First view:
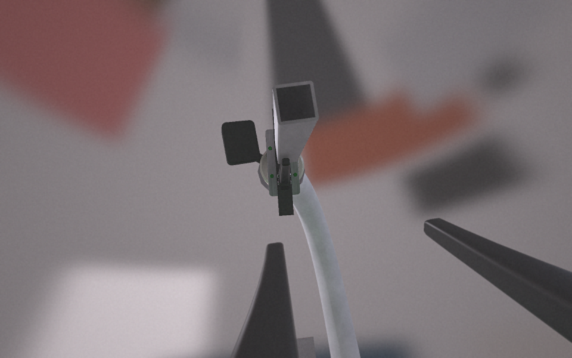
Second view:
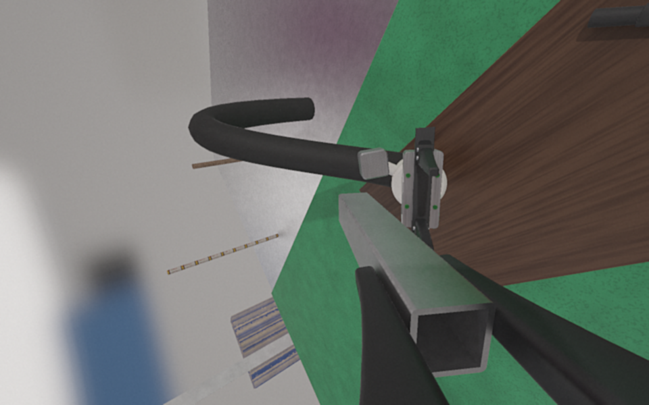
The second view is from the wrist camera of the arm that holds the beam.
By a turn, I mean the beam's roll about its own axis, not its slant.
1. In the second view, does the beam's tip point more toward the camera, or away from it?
Away
